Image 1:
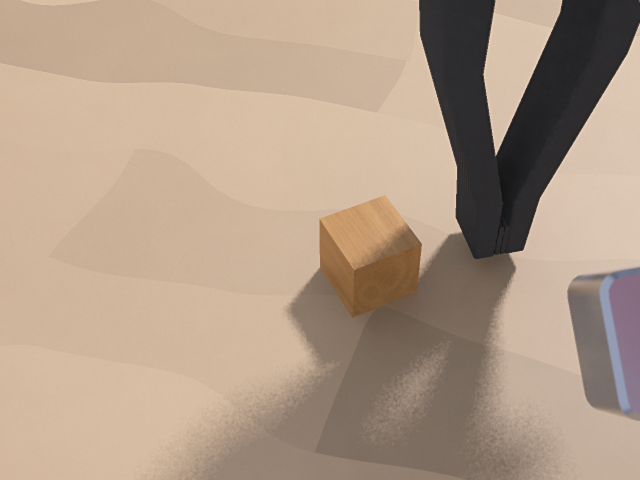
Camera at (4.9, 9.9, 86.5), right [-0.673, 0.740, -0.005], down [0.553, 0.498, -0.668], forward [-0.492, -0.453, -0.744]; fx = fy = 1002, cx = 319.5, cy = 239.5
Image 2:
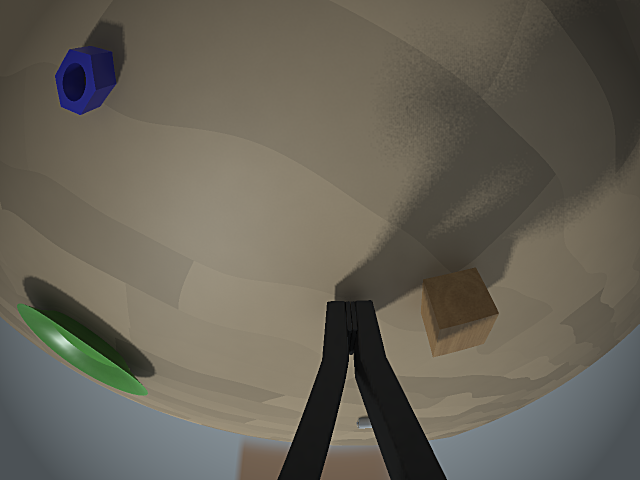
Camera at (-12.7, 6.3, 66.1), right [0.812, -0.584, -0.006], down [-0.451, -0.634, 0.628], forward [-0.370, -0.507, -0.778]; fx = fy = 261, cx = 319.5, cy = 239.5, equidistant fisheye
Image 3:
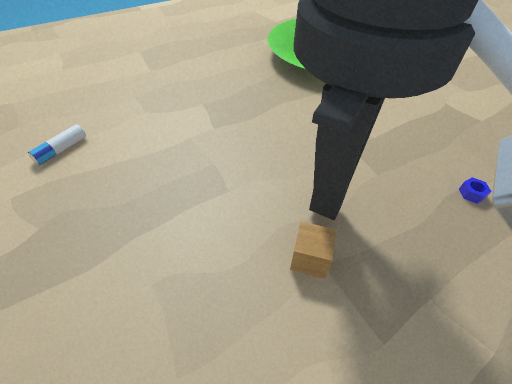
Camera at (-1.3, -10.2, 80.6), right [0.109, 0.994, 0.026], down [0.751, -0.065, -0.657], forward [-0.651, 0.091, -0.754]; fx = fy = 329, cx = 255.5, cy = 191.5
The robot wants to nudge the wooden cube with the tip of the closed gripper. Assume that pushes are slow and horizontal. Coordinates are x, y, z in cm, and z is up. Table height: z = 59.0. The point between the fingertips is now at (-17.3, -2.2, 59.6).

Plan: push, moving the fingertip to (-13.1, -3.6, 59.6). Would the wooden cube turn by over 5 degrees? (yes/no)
yes
